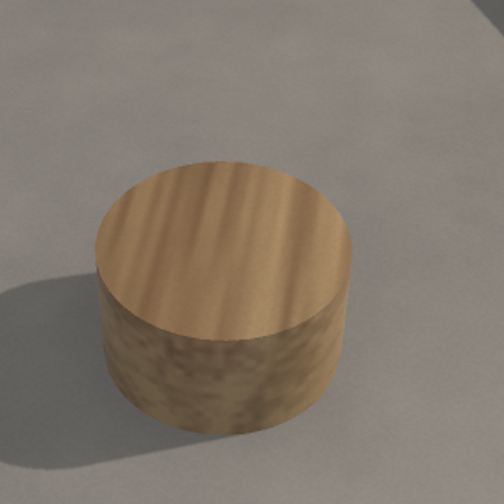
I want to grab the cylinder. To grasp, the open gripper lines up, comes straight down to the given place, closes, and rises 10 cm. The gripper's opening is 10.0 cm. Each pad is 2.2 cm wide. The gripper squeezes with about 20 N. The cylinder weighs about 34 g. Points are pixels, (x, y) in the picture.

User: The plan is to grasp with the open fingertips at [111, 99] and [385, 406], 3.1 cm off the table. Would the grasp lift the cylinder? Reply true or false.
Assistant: false
